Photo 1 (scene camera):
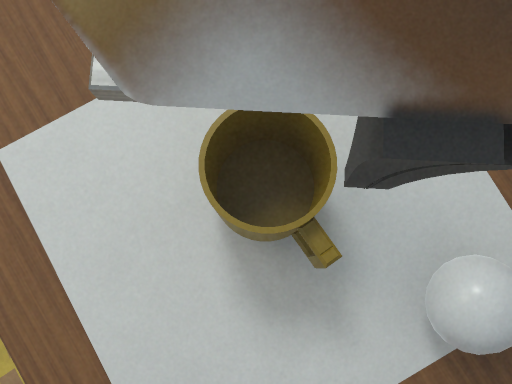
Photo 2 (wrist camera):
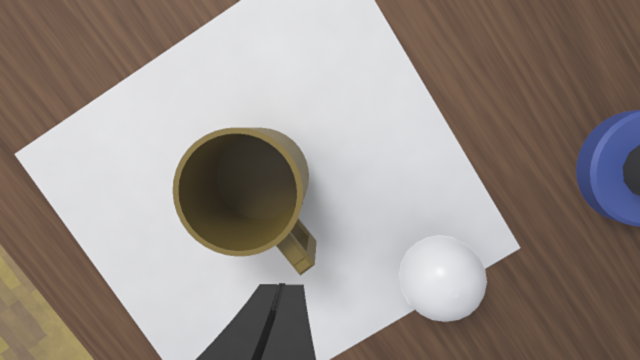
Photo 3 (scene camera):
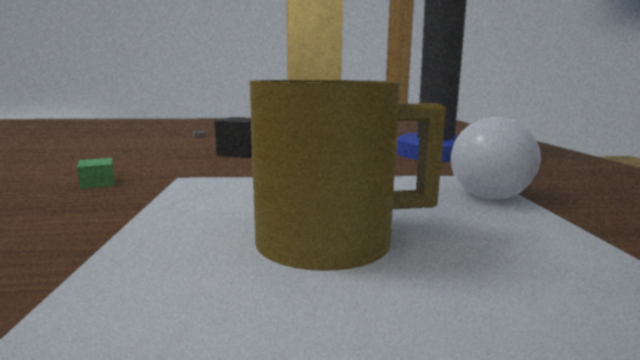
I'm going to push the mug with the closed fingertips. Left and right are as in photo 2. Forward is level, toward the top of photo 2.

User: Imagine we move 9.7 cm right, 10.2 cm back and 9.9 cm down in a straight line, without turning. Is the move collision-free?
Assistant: Yes
